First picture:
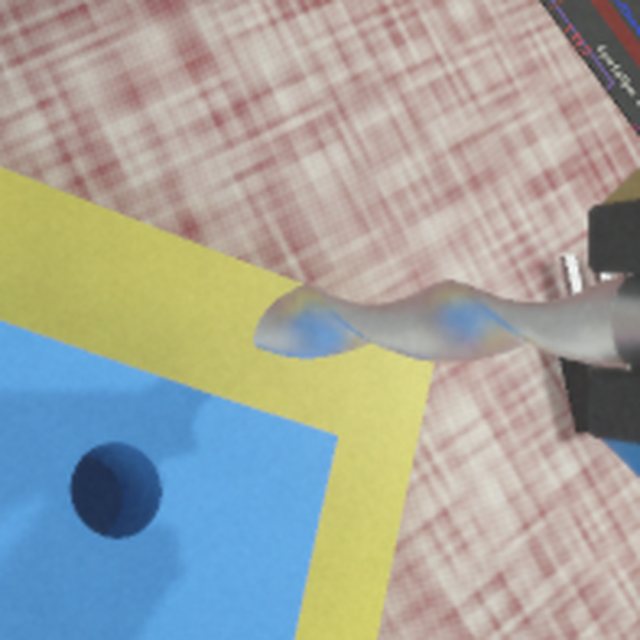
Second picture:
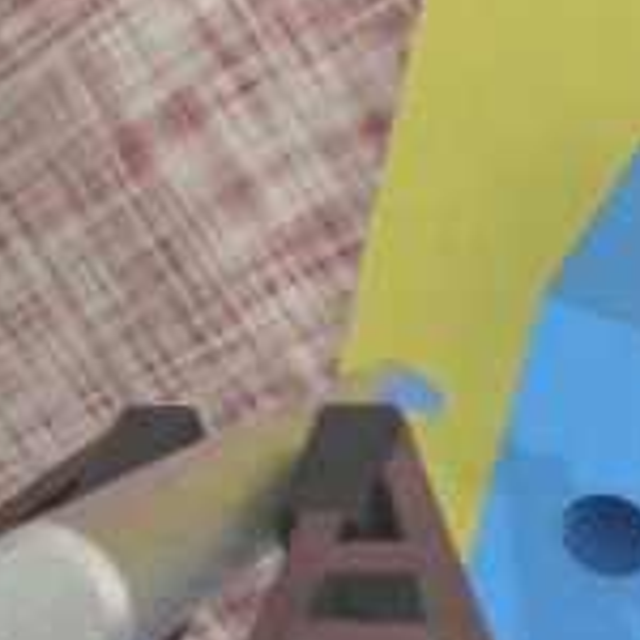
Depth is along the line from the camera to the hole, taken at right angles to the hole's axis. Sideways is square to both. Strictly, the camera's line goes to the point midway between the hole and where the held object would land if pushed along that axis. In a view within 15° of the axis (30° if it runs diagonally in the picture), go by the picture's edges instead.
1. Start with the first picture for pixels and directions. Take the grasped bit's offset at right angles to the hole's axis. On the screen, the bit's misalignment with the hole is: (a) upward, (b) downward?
(a) upward
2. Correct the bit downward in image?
Yes
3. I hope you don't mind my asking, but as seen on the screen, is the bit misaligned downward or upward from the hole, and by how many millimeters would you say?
Upward, 11.4 mm
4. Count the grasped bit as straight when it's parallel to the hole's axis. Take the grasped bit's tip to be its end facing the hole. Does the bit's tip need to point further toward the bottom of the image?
Yes
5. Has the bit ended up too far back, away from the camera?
Yes
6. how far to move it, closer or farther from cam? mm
closer, 26.2 mm
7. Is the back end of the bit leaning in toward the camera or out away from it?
away
